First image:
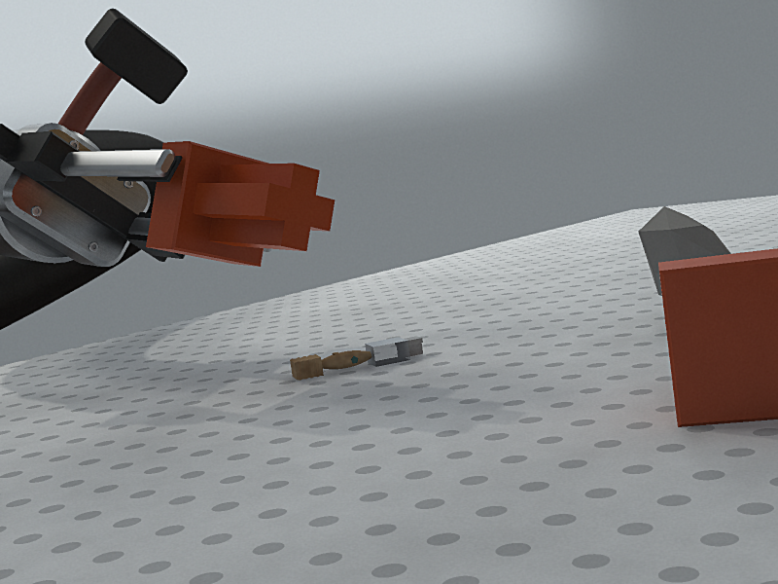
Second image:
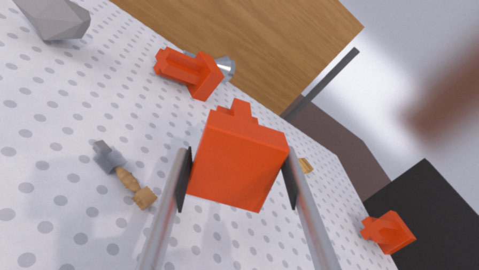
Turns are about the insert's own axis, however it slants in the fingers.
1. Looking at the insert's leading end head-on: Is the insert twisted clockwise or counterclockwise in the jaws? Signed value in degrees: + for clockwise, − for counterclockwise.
-20
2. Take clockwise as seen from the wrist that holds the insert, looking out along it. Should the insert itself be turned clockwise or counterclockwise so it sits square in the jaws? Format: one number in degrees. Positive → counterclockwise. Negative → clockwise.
20
